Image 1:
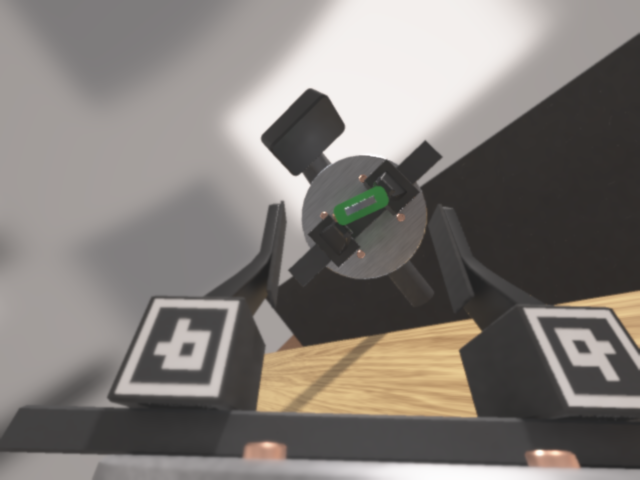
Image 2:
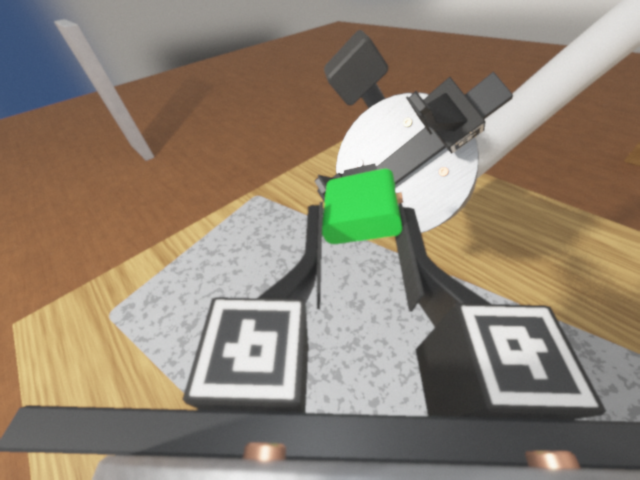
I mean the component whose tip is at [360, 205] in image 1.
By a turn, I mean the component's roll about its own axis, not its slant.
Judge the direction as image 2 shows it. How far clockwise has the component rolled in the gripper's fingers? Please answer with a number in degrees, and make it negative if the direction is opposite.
-19
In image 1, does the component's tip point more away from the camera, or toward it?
toward
